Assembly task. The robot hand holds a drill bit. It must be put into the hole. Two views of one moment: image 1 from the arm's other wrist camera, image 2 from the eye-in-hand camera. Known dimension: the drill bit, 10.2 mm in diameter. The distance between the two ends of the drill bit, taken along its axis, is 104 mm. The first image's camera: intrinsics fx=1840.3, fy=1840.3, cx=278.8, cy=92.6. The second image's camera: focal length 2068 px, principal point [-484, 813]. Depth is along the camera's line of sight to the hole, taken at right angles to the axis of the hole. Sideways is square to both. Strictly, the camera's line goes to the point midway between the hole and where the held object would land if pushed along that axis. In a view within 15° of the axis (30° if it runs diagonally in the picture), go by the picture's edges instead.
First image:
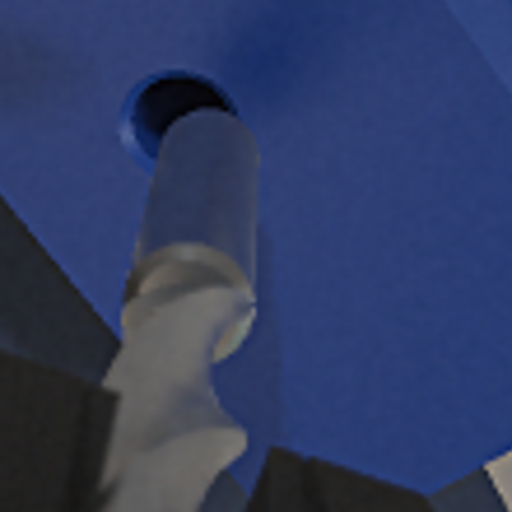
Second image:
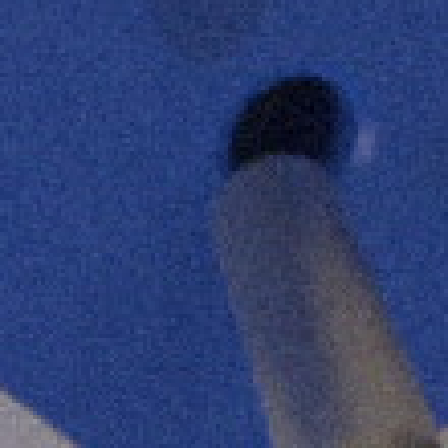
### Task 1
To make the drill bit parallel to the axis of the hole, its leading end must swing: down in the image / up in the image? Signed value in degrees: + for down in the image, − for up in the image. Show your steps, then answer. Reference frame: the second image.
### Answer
Leading end at [271, 209]
30 mm back along its center line: [332, 381]
If it were straight, that would be at [376, 304]
The difference has a component of 81.6 px down in the image
At about 13.93 px/mm, that's 81.6 / 13.93 = 5.9 mm
Its rear end leans asin(5.9 / 30) = 11° that way, so its leading end points up in the image
Answer: 11
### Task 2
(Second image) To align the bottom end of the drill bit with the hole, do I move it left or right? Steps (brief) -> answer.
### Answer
Leading end at [271, 209], hole at [296, 143]
Gap along the axis ≈ 10.7 mm
Pushed straight in, it lands at [241, 181]
Its miss has a component of 48.3 px left
Scale that way ≈ 11.59 px/mm
Offset = 48.3 / 11.59 = 4.2 mm
Answer: right
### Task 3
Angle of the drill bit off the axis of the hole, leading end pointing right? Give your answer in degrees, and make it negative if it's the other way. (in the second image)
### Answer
3
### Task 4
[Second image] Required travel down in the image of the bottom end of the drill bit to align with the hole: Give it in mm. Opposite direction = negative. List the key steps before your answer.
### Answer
Leading end at [271, 209], hole at [296, 143]
Gap along the axis ≈ 10.7 mm
Pushed straight in, it lands at [241, 181]
Its miss has a component of 39.0 px down in the image
Scale that way ≈ 11.85 px/mm
Offset = 39.0 / 11.85 = 3.3 mm
Answer: -3.3
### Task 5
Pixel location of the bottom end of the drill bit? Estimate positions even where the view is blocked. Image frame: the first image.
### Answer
[209, 155]
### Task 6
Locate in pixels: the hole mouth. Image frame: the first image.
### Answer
[179, 127]
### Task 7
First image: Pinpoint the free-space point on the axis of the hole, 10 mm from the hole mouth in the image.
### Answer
[162, 166]
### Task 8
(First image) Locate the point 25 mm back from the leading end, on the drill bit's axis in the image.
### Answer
[199, 227]
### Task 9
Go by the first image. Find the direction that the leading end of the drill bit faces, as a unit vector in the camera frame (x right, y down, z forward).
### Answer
[0.00, -0.22, 0.98]
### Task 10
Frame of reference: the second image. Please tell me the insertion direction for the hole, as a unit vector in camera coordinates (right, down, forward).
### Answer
[0.07, -0.48, 0.87]
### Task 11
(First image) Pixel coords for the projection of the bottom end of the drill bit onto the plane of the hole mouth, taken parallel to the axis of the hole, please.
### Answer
[225, 115]
